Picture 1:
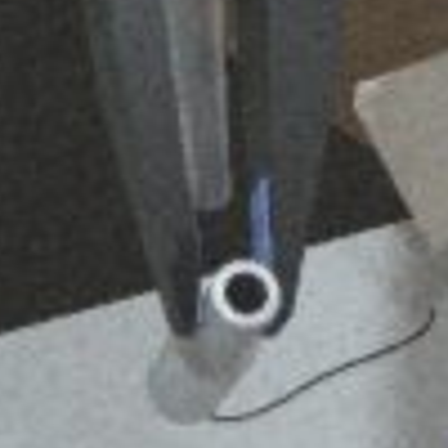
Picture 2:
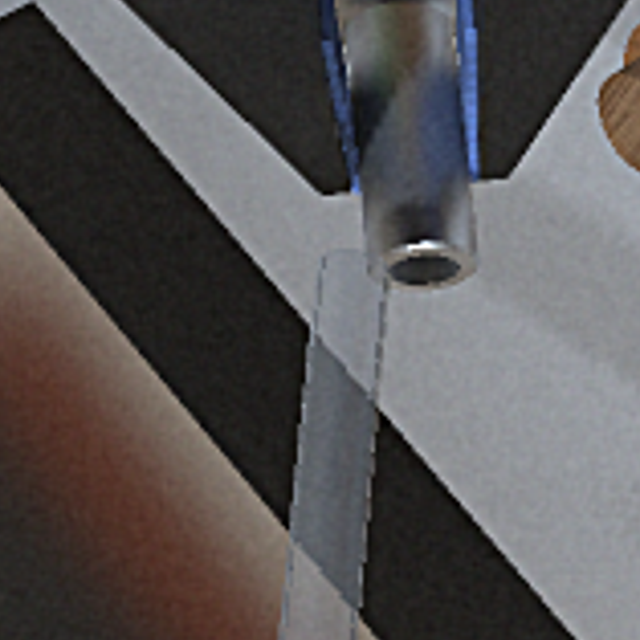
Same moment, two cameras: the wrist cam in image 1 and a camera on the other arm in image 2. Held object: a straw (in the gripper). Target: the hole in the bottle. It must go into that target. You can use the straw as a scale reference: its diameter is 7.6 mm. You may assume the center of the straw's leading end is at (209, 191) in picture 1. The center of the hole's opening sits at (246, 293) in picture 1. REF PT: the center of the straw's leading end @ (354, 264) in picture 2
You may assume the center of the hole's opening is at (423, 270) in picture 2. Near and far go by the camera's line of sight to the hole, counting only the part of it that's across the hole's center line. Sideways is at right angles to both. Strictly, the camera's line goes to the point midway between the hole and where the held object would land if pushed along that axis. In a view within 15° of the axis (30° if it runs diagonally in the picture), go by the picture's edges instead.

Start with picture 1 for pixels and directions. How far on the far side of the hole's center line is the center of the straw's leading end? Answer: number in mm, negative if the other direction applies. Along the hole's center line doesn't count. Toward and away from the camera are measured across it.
12

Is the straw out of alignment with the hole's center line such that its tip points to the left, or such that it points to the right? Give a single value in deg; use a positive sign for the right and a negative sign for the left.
9

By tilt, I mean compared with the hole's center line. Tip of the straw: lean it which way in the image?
Left

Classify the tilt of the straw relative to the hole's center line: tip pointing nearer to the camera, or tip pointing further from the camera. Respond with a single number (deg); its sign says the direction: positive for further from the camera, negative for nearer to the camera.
5

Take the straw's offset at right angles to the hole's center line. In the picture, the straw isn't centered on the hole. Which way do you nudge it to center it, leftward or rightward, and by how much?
Rightward, 15 mm

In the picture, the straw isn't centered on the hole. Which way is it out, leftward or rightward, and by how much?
Leftward, 15 mm
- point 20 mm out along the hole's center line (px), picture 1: (265, 263)
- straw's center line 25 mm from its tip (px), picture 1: (205, 143)
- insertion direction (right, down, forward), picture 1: [-0.23, 0.22, 0.95]
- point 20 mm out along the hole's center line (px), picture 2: (440, 431)
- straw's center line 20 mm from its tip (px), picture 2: (336, 448)
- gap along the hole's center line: 6 mm
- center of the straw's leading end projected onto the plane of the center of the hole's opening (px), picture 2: (349, 208)
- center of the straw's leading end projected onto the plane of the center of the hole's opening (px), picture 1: (204, 202)

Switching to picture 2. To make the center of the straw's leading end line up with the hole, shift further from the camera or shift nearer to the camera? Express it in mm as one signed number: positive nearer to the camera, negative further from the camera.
-18

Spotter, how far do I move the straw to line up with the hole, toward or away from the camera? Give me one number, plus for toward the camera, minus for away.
-18 mm
